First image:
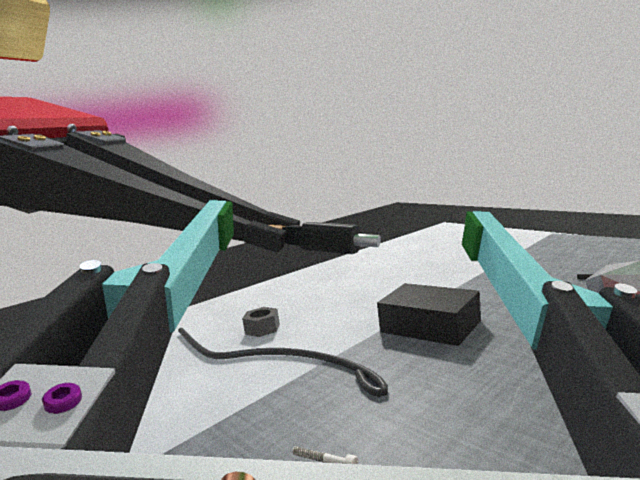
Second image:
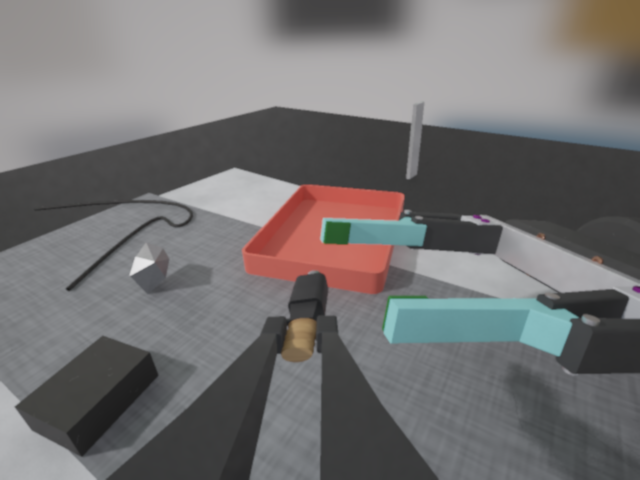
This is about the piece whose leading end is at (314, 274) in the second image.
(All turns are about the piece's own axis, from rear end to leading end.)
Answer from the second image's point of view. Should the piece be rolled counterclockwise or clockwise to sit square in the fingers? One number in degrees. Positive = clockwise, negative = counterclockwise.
11
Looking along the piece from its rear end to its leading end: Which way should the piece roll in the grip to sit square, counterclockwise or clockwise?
clockwise
